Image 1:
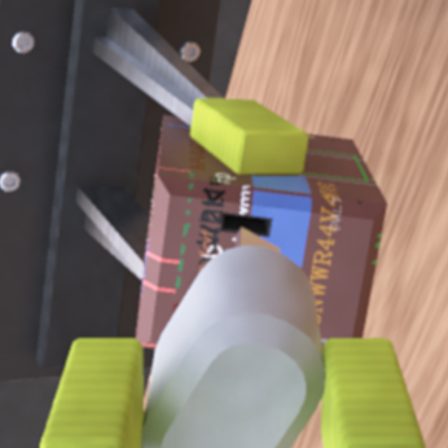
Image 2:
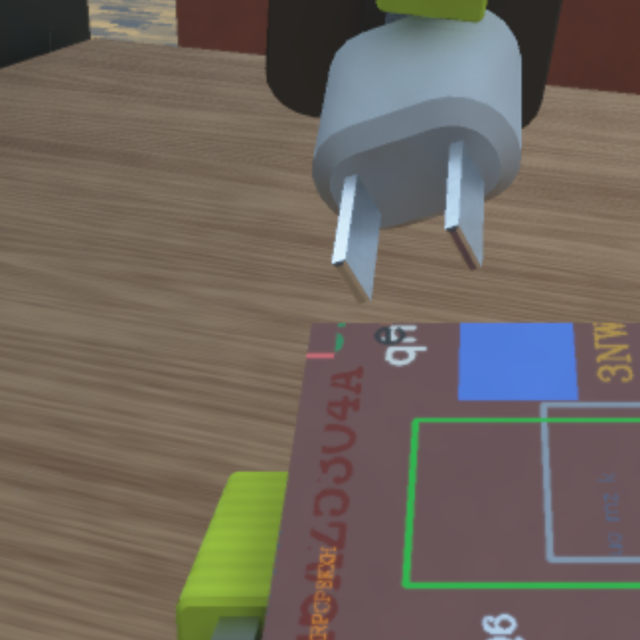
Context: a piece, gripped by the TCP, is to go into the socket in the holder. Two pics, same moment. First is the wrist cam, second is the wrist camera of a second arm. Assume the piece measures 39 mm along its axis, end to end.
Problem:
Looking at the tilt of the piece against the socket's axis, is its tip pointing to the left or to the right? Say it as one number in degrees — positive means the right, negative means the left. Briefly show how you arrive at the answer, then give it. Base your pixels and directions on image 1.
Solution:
Tip at x=235, y=277
30 mm back along its center line: x=233, y=381
If it were straight, that would be at x=245, y=379
The difference has a component of 12.9 px to the left
At about 8.72 px/mm, that's 12.9 / 8.72 = 1.5 mm
Its rear end leans asin(1.5 / 30) = 3° that way, so its tip points to the right
Answer: 3
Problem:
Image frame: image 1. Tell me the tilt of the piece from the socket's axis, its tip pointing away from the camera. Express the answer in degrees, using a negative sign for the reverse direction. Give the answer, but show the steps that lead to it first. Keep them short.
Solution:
If it were straight, the piece would be seen about 23° from end-on
It's seen about 23° from end-on
Its rear end leans 23 - 23 = 0°
Answer: 0
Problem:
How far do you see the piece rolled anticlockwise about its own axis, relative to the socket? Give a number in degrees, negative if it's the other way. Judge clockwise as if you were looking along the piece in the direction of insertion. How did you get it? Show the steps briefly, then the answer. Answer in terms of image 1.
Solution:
Across its tip, its midline runs from x=216, y=266 to x=254, y=287
Matched to the socket, that would run from x=213, y=274 to x=257, y=280
So it's rolled about 22° clockwise
Answer: -22
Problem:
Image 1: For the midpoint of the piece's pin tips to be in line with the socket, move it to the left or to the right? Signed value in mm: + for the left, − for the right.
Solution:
-1.1
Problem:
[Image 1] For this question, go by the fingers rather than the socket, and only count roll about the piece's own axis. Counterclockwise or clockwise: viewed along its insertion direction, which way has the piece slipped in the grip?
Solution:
It has slipped clockwise in the grip.
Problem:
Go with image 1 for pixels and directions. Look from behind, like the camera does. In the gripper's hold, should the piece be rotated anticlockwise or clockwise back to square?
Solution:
It should be rotated anticlockwise by 30 degrees.
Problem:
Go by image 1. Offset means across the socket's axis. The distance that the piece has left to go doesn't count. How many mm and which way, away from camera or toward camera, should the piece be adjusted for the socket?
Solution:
6.0 mm away from the camera.
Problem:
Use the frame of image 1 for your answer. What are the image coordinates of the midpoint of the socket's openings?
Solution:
x=240, y=261
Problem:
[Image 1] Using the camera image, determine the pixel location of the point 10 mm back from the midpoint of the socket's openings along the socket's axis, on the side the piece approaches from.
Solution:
x=243, y=286
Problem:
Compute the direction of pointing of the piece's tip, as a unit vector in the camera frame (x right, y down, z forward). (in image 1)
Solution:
[0.01, -0.25, 0.97]
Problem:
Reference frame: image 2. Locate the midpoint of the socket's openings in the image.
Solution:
x=457, y=429
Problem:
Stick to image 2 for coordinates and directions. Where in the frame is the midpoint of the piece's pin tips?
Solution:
x=406, y=268
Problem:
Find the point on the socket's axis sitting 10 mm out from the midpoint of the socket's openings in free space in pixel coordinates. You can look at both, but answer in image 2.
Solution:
x=459, y=355
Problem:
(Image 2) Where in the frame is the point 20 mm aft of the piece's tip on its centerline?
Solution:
x=417, y=151
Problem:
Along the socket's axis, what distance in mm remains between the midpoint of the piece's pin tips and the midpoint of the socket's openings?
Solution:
20.5 mm
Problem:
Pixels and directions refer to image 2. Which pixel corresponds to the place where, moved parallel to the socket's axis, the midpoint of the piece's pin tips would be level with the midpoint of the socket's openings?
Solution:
x=395, y=410
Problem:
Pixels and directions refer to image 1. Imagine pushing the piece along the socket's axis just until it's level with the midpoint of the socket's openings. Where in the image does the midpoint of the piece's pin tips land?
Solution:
x=230, y=227
